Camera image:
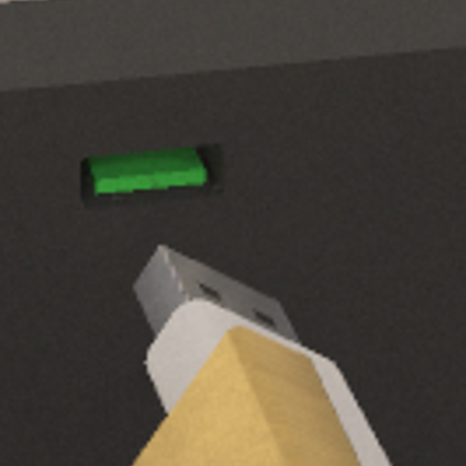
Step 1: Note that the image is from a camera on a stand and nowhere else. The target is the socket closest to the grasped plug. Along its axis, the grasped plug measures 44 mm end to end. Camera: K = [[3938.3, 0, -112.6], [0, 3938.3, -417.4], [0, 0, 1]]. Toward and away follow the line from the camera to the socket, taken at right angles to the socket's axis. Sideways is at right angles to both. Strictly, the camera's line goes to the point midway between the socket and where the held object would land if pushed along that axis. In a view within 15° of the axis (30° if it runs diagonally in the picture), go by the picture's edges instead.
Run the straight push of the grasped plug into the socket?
No. Tilt the grasped plug's tail end 3° to the far side, pivoting on its tip. Roll it 33° counterclockwise, as seen from its tail end. Then push it straight in.
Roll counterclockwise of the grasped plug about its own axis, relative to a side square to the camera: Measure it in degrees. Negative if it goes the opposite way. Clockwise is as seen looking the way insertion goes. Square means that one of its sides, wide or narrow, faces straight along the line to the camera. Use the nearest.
34
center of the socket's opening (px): (152, 176)
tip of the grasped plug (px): (205, 294)
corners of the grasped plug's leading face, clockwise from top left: (159, 242), (280, 301), (251, 345), (130, 287)
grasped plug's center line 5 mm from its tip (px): (220, 323)
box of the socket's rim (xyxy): [80, 143, 224, 210]
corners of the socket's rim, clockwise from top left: (80, 157), (224, 143), (223, 195), (80, 210)
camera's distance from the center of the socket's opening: 34.4 cm
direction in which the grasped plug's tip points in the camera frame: [-0.16, -0.30, 0.94]
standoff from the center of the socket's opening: 19.5 mm
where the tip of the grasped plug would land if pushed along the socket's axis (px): (152, 176)
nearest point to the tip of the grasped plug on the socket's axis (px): (205, 294)
